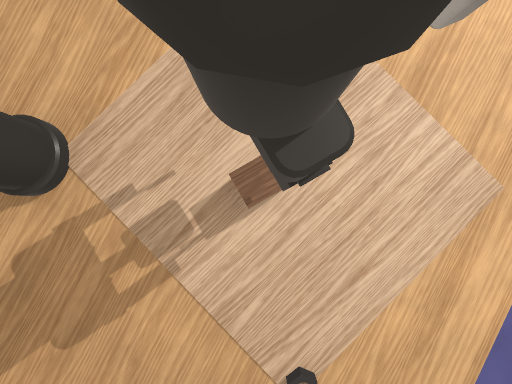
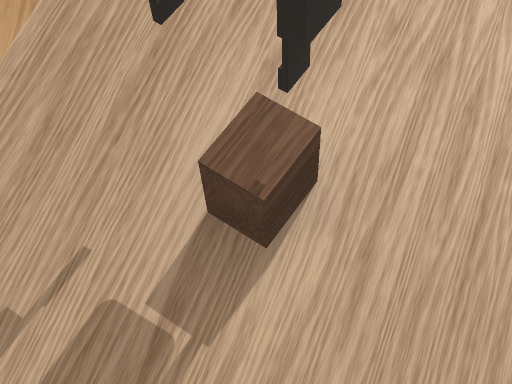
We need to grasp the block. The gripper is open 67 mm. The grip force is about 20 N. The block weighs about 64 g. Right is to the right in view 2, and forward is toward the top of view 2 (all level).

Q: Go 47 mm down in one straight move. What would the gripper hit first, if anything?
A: The block
